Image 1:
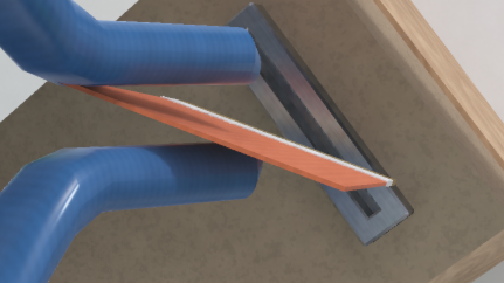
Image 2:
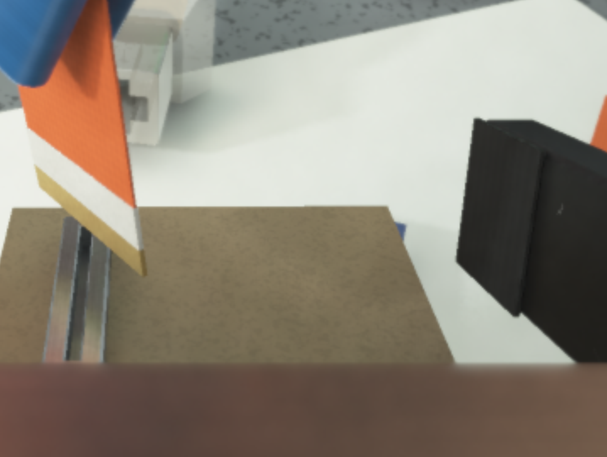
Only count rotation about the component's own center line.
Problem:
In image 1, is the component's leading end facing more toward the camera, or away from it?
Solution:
away

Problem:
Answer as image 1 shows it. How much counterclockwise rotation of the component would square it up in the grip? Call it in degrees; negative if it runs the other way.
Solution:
21

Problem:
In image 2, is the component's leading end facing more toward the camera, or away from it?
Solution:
away
